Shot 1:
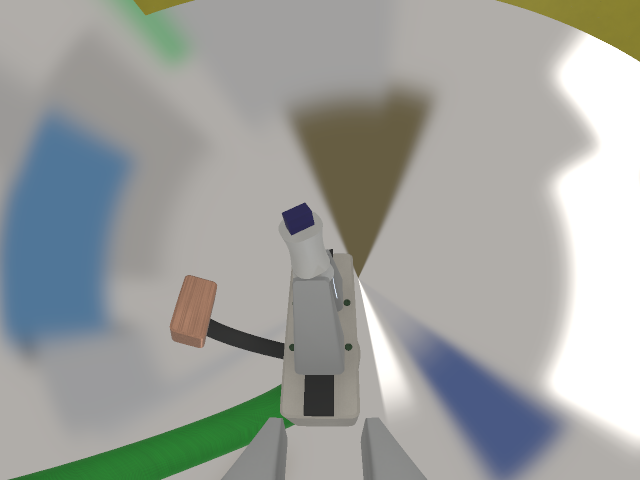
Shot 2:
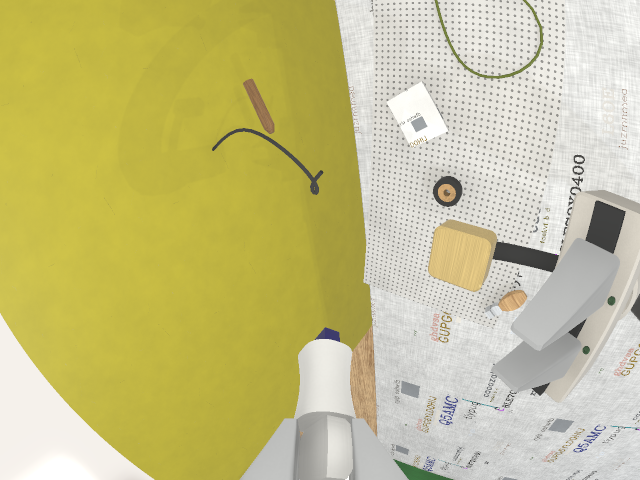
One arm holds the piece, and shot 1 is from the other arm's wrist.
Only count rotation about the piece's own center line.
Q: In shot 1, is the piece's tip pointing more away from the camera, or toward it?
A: Toward

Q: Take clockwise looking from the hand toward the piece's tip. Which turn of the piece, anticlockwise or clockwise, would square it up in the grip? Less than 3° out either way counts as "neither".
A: Anticlockwise

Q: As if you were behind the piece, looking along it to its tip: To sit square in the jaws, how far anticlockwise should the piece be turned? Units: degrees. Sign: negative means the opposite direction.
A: 28

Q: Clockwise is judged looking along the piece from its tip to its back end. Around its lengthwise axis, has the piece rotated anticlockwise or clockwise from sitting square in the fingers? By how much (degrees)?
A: Anticlockwise, 28°
